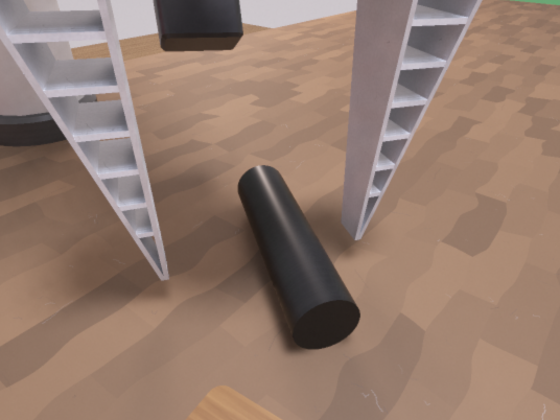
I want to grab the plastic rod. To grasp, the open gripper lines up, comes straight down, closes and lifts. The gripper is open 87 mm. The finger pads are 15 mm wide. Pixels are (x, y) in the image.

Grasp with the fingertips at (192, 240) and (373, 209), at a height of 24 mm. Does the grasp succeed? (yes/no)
no
